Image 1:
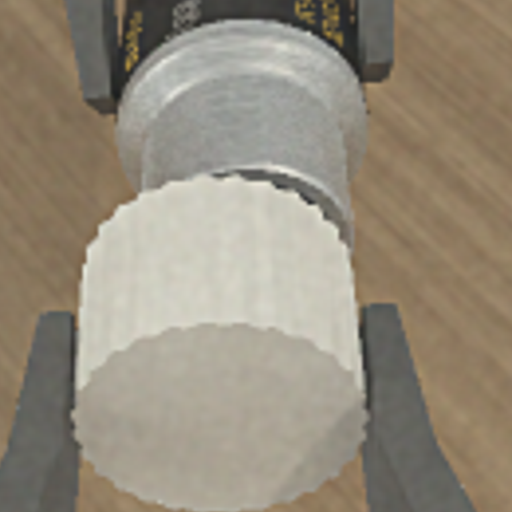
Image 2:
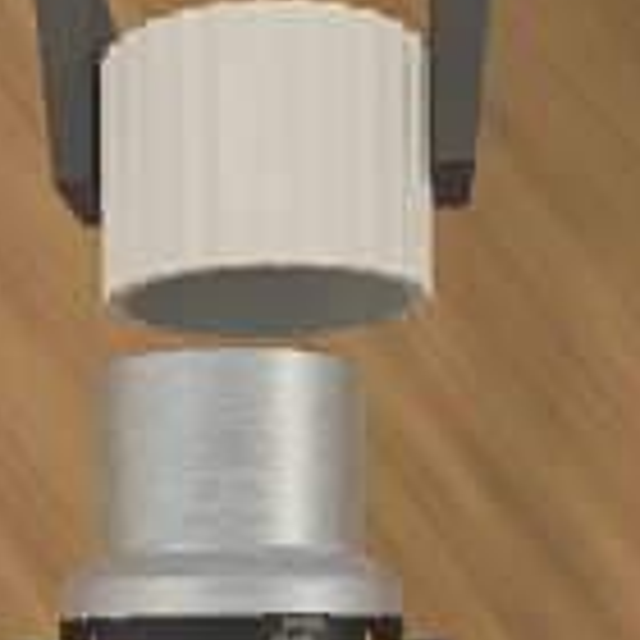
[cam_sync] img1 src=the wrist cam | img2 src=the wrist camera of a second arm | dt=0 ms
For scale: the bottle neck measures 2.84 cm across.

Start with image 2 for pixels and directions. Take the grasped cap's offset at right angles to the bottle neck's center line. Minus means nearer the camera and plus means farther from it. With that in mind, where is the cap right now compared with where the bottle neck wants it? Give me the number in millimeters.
-1 mm
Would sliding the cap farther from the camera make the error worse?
No
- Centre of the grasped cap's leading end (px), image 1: (216, 279)
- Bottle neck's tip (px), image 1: (247, 250)
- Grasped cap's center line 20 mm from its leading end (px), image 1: (218, 397)
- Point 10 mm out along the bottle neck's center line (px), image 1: (249, 303)
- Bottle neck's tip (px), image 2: (228, 370)
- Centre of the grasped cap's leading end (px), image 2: (266, 304)
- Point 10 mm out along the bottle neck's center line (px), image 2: (227, 275)
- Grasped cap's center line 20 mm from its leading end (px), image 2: (264, 112)
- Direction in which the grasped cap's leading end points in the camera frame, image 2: [0.01, 1.00, 0.02]
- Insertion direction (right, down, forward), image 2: [0.01, 1.00, 0.02]
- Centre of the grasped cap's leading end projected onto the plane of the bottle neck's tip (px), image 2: (266, 367)
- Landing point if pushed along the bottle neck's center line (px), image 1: (215, 245)
